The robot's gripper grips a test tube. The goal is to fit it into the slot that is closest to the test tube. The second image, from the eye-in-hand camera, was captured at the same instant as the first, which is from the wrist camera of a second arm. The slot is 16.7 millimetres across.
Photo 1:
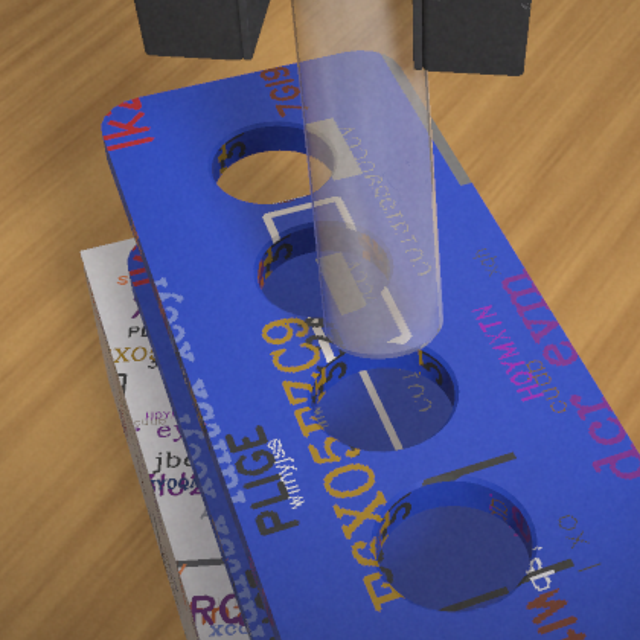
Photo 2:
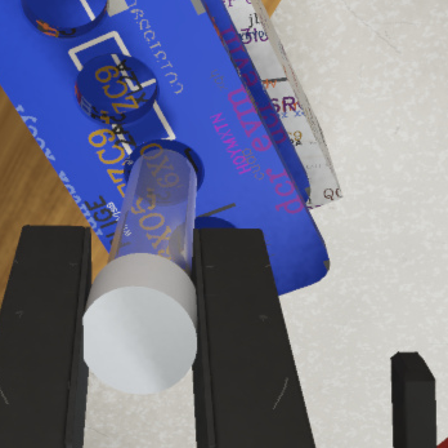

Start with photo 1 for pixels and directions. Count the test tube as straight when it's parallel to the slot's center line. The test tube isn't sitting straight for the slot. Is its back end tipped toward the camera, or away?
Away

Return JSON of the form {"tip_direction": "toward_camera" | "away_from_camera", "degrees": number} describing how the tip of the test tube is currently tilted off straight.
{"tip_direction": "toward_camera", "degrees": 16}

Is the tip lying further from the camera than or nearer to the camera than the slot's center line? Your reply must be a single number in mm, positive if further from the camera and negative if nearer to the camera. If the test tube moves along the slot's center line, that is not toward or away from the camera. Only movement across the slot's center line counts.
+4

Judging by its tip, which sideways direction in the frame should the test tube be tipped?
Left

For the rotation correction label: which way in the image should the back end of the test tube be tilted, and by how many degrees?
Right, 2°
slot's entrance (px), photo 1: (383, 392)
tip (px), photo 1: (384, 330)
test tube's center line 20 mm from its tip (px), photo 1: (371, 172)
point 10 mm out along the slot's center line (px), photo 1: (380, 332)
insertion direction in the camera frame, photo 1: [-0.02, 0.74, 0.67]
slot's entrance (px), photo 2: (163, 173)
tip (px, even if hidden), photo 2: (163, 179)
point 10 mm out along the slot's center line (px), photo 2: (163, 203)
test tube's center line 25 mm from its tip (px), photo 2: (154, 232)
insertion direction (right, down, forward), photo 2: [0.02, -0.45, 0.89]
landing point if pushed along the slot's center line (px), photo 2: (162, 159)
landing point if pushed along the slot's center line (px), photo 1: (385, 369)
